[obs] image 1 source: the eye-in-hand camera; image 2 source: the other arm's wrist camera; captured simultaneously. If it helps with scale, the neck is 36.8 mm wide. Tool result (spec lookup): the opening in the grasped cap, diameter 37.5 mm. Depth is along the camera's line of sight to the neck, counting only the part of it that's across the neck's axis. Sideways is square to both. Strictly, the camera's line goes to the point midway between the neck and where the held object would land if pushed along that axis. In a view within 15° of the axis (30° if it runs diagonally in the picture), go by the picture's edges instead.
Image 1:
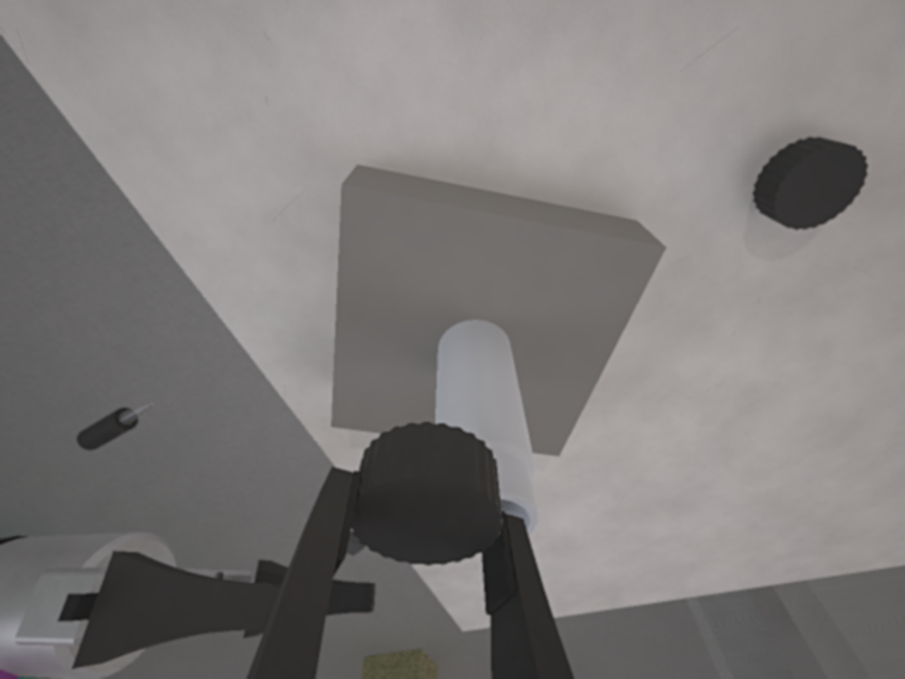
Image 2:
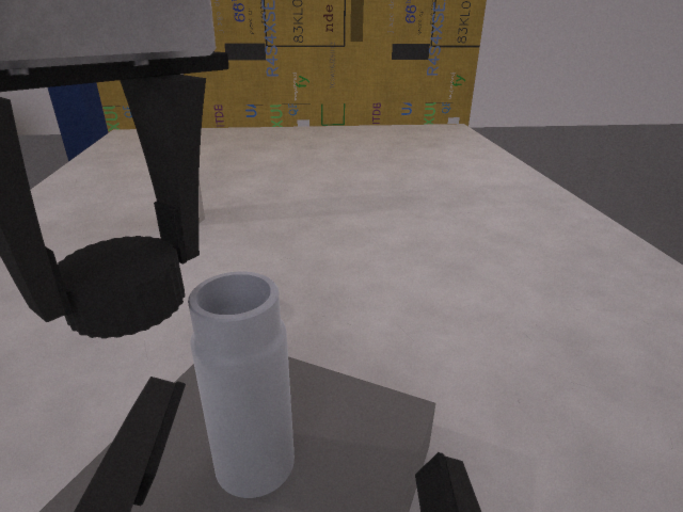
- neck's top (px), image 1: [488, 523]
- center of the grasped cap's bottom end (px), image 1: [429, 470]
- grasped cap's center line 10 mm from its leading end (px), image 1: [427, 498]
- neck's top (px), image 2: [234, 293]
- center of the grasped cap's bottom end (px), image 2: [128, 303]
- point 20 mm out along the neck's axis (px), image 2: [228, 250]
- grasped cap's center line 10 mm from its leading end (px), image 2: [122, 281]
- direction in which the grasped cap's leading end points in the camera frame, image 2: [0.00, 0.87, 0.50]
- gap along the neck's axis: 3.3 mm
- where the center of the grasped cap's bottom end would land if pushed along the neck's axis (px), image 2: [130, 310]
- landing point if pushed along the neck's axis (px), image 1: [429, 461]
